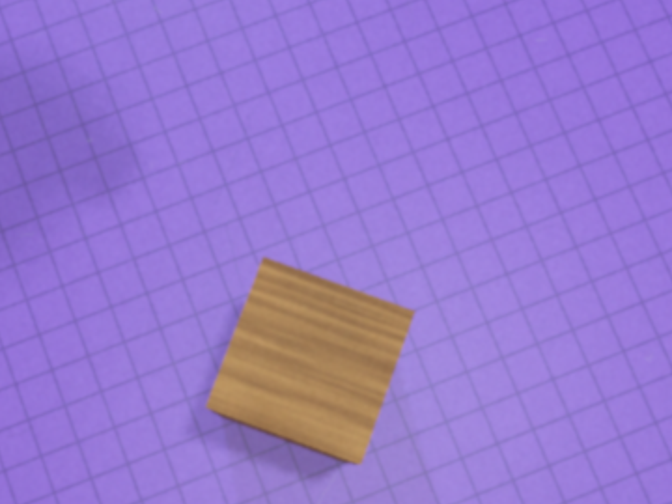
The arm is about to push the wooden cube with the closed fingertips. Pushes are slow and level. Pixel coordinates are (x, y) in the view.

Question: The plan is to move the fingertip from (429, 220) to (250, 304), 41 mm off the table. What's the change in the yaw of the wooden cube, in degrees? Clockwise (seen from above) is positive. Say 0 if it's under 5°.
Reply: -33

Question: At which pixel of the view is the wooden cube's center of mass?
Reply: (308, 369)
